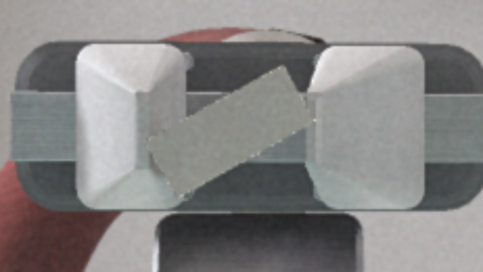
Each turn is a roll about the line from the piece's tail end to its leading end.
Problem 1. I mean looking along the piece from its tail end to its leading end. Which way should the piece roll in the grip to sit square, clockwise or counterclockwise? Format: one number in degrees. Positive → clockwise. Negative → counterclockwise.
-30
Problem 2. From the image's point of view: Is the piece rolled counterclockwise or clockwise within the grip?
Counterclockwise
